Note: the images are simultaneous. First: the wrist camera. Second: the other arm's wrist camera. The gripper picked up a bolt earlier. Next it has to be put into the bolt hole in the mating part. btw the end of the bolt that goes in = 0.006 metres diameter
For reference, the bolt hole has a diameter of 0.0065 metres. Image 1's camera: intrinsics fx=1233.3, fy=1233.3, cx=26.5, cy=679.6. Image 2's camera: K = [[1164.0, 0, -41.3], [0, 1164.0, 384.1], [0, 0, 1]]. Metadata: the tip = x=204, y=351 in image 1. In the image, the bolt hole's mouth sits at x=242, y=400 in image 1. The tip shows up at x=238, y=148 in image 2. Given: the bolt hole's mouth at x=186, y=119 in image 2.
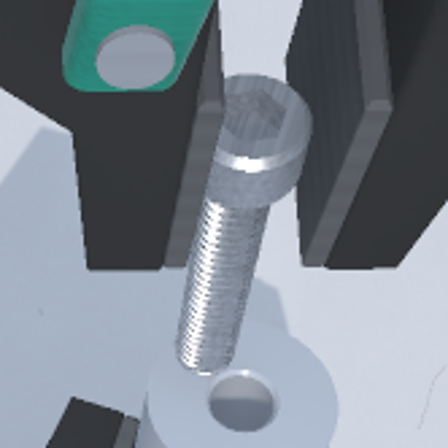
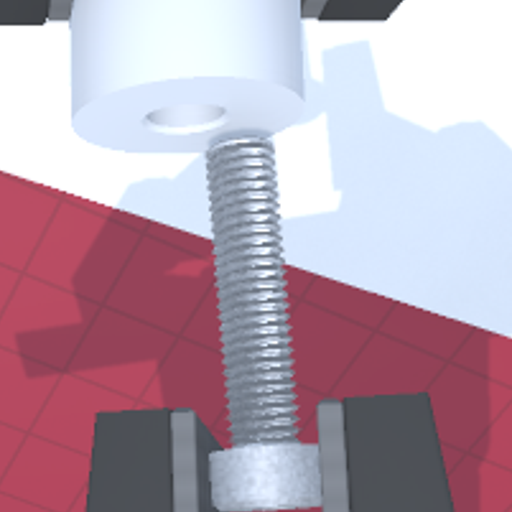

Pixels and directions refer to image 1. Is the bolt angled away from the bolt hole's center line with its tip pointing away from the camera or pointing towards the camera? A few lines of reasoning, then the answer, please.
Tip at x=204, y=351
30 mm back along its center line: x=250, y=126
If it were straight, that would be at x=268, y=116
The difference has a component of 13.2 px towards the camera
At about 10.01 px/mm, that's 13.2 / 10.01 = 1.3 mm
Its rear end leans asin(1.3 / 30) = 2° that way, so its tip points away from the camera
Answer: Away
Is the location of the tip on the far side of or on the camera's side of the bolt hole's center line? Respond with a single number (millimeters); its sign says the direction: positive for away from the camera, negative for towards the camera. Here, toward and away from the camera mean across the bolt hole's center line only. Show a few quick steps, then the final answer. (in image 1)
Image 1: tip at x=204, y=351, bolt hole at x=242, y=400
Image 2: tip at x=238, y=148, bolt hole at x=186, y=119
Let g be the gap along the axis, d the offset away from image 1's camera, and s the offset to the right in image 1
s ≈ -5.1 mm
In image 1 it looks 3.4 mm out along the axis: 0.58 g + 0.82 d + 0.03 s = 3.4
In image 2 it looks 2.8 mm out along the axis: 0.95 g + 0.32 d - 0.06 s = 2.8
Solving: g = 1.5 mm, d = 3.3 mm
Answer: 3.3
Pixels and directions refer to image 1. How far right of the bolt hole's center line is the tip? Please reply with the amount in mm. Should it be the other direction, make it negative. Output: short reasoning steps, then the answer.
Tip at x=204, y=351, bolt hole at x=242, y=400
Gap along the axis ≈ 1.5 mm
Pushed straight in, it lands at x=201, y=360
Its miss has a component of 50.6 px left
Scale that way ≈ 10.01 px/mm
Offset = 50.6 / 10.01 = 5.1 mm
Answer: -5.1
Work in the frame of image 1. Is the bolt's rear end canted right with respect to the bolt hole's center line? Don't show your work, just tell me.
No
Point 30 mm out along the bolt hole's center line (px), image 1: x=318, y=179
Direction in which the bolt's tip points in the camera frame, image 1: [0.02, 0.32, 0.95]
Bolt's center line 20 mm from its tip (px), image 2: x=259, y=376
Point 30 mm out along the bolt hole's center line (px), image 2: x=198, y=477
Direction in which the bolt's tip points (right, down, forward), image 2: [-0.05, -0.99, 0.16]
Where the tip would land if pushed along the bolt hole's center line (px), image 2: x=238, y=130
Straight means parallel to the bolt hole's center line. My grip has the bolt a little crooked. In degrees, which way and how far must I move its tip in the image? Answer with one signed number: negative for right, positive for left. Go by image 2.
-3°
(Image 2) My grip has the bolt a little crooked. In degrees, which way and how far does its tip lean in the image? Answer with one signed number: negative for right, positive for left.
3°
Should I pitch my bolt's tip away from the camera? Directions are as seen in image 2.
No.
